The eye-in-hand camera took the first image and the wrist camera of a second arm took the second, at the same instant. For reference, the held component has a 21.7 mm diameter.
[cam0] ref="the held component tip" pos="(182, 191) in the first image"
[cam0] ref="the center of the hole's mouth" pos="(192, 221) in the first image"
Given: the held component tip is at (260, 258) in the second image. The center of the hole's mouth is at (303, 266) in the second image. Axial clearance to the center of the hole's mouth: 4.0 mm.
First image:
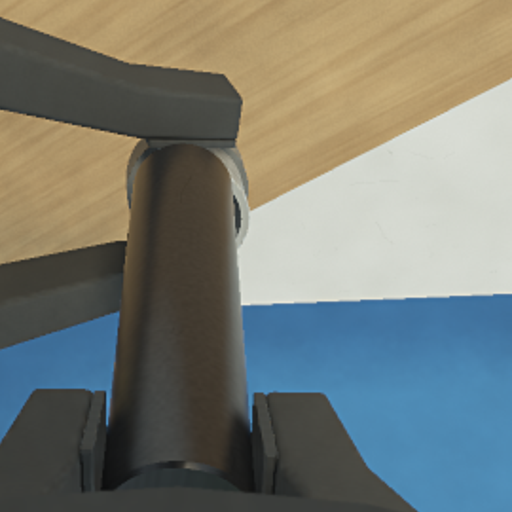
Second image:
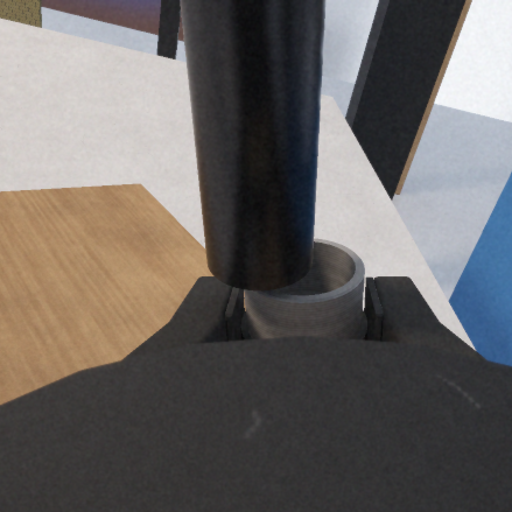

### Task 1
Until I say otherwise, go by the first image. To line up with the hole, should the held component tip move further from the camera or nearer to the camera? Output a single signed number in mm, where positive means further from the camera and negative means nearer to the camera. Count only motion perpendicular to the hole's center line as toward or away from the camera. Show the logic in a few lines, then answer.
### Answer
The first image: tip at (182, 191), hole at (192, 221)
The second image: tip at (260, 258), hole at (303, 266)
Let g be the gap along the axis, d the offset away from the first image's camera, and s the offset to the right in the first image
s ≈ -1.1 mm
In the first image it looks -6.6 mm out along the axis: 0.45 g + 0.89 d + 0.01 s = -6.6
In the second image it looks 1.7 mm out along the axis: 0.86 g + 0.12 d + 0.5 s = 1.7
Solving: g = 3.9 mm, d = -9.4 mm
Answer: 9.4
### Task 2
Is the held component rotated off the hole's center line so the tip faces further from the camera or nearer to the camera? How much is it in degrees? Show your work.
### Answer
Tip at (182, 191)
50 mm back along its center line: (180, 325)
If it were straight, that would be at (201, 316)
The difference has a component of 5.4 px further from the camera
At about 4.84 px/mm, that's 5.4 / 4.84 = 1.1 mm
Its rear end leans asin(1.1 / 50) = 1° that way, so its tip points nearer to the camera
Answer: 1° nearer
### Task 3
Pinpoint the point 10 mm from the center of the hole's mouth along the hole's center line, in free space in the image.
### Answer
(195, 242)
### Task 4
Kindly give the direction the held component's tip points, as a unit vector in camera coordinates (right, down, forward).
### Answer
[0.00, -0.67, 0.74]
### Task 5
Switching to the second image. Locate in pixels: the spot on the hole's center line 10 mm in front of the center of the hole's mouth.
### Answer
(303, 224)
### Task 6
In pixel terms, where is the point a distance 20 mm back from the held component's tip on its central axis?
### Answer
(257, 167)
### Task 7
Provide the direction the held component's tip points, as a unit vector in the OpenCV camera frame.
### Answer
[-0.03, 0.76, 0.65]
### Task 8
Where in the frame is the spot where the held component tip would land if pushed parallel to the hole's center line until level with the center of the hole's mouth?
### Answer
(261, 274)
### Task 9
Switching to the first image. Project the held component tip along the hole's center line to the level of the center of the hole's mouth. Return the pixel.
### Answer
(181, 183)
